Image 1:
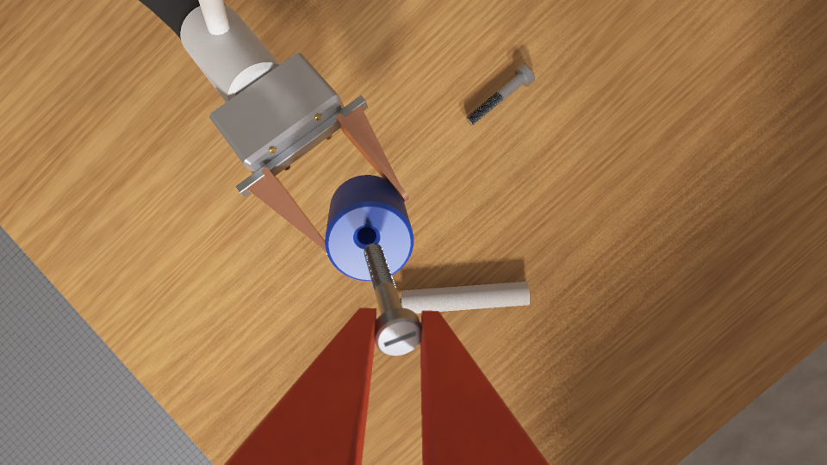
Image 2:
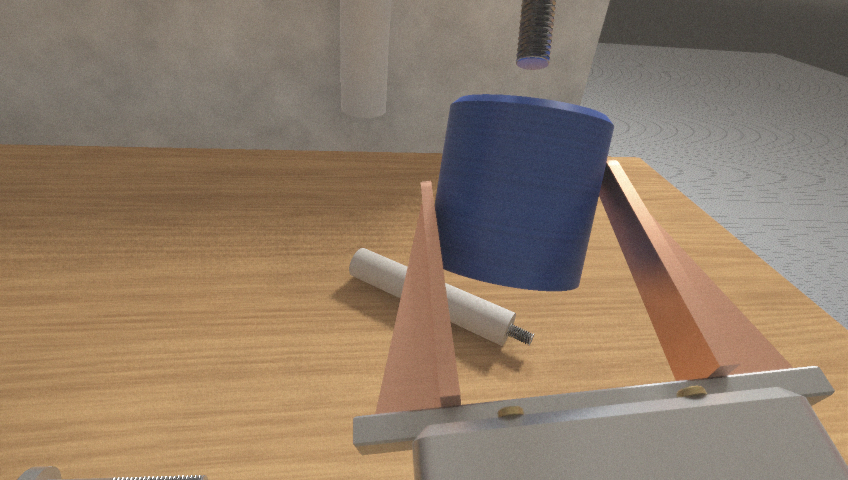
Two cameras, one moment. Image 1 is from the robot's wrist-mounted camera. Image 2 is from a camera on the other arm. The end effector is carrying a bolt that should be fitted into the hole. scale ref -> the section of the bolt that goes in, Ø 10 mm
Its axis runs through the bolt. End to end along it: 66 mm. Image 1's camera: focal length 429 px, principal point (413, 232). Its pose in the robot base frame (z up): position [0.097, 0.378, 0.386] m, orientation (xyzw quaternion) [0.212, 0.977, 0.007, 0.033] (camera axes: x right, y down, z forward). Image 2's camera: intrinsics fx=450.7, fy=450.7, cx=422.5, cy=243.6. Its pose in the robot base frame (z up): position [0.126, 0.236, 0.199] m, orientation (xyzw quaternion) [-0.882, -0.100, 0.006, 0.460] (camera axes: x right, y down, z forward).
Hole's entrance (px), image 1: (366, 237)
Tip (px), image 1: (372, 251)
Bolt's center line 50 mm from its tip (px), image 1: (392, 313)
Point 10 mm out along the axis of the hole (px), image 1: (367, 245)
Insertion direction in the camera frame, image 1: [-0.12, -0.42, 0.90]
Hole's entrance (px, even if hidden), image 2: (531, 107)
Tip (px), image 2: (532, 64)
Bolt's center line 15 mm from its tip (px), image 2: (537, 12)
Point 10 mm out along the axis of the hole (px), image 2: (537, 72)
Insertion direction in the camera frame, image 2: [-0.15, 0.97, 0.17]
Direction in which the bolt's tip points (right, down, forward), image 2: [-0.09, 0.99, 0.04]
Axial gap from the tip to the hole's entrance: 12.6 mm
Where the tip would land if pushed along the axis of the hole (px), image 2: (524, 108)
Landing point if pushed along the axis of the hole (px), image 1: (372, 240)
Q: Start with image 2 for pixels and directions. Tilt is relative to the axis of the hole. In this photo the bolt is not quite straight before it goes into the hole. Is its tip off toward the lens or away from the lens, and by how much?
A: Toward the lens, 7°
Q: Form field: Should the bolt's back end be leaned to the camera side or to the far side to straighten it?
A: The back end should be leaned 7° to the camera side.
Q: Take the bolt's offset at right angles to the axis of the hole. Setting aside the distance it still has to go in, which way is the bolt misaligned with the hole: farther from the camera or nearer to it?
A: Farther
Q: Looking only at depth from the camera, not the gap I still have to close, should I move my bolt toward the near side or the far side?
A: Toward the near side.
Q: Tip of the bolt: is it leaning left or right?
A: Right.
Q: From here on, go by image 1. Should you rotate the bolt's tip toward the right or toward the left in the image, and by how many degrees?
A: Toward the right, 7°
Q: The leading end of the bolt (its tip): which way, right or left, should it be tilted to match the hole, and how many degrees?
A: Right, 7°
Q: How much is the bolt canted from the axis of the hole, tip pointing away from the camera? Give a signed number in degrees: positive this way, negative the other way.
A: -5
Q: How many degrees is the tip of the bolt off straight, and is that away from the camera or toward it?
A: 5°, toward the camera
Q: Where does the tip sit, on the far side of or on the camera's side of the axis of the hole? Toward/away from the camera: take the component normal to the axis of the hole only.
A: Far side
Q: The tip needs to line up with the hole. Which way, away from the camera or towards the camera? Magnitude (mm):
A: Towards, 1.9 mm
